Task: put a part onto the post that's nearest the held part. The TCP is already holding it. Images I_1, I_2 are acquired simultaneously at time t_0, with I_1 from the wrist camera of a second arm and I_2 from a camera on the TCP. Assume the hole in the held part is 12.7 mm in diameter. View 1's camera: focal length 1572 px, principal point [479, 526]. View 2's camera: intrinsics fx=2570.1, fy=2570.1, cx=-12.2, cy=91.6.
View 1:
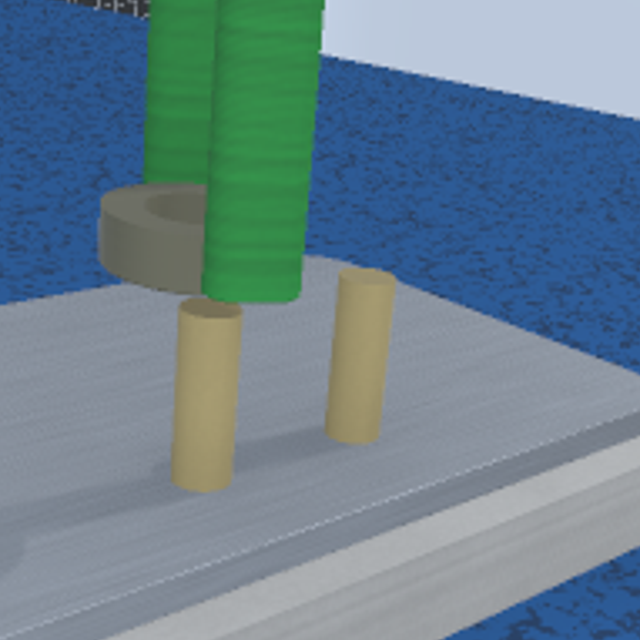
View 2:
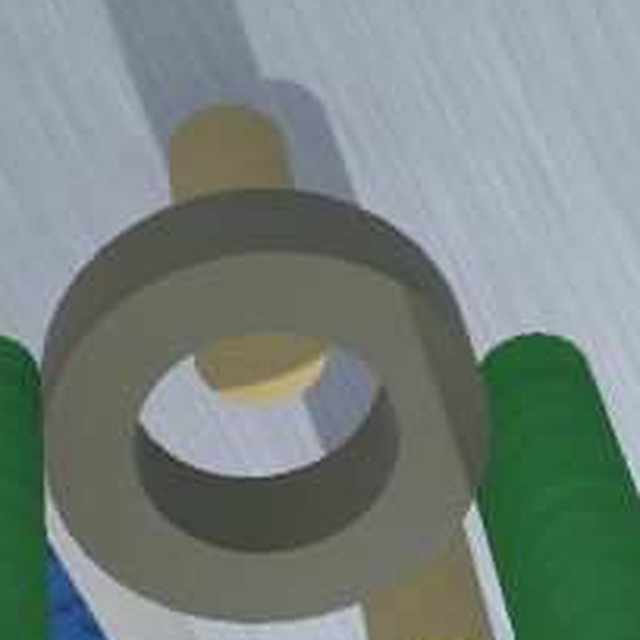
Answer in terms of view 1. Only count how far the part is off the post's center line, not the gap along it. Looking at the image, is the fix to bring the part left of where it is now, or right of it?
The fix is to bring it right.
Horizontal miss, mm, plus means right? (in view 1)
-1 mm
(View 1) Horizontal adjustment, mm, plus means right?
1 mm
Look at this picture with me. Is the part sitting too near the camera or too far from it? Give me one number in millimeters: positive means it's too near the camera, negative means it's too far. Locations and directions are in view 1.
+1 mm
